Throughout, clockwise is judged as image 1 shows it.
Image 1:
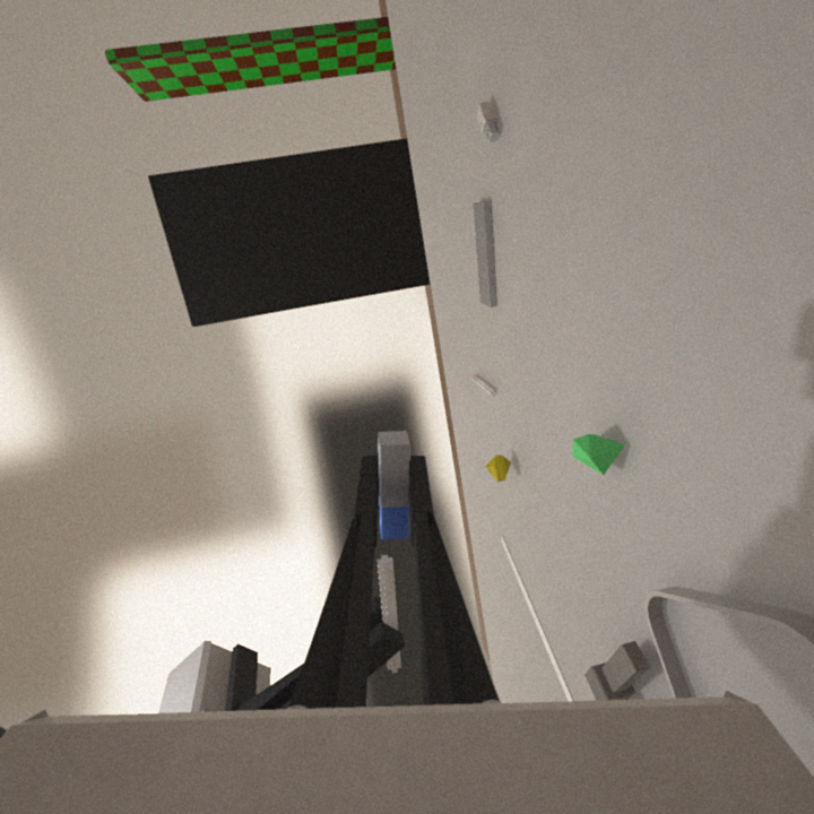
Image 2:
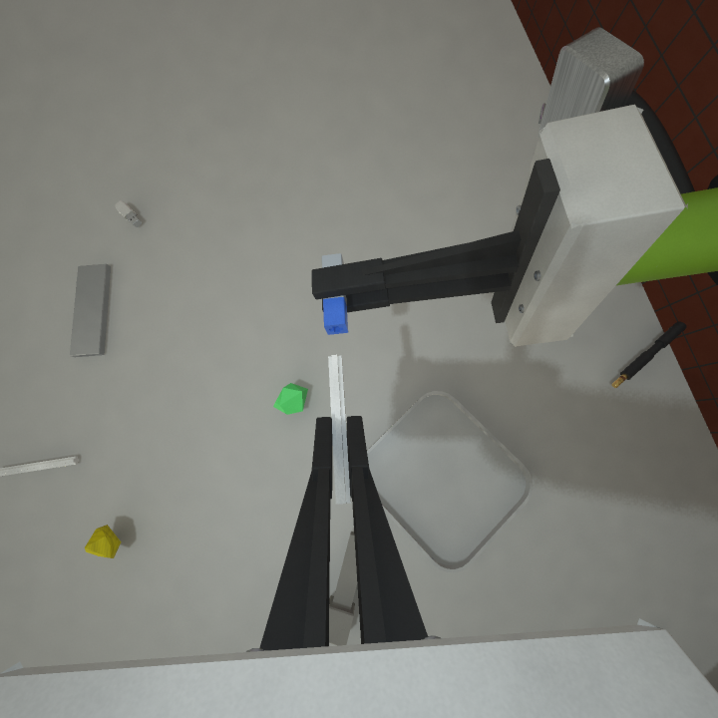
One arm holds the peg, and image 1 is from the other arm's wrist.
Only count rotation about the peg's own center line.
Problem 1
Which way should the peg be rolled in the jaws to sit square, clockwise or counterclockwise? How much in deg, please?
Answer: 6° counterclockwise
